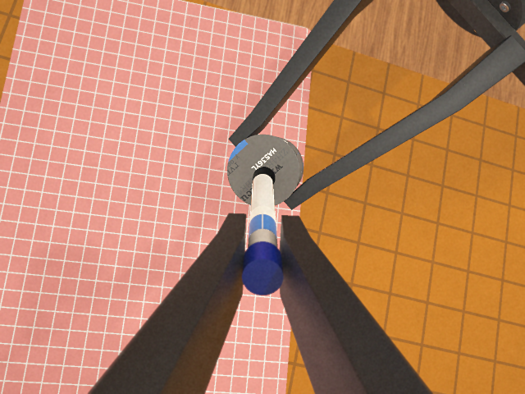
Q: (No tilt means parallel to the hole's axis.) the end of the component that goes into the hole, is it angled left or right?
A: left

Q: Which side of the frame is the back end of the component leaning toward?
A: Right

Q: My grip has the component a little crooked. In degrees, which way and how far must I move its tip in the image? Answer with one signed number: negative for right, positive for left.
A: -8°

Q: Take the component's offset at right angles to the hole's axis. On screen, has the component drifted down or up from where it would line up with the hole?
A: Down

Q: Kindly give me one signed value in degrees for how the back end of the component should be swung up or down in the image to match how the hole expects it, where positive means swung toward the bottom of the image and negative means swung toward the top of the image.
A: -12°

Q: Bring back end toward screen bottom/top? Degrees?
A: Toward screen top, 12°
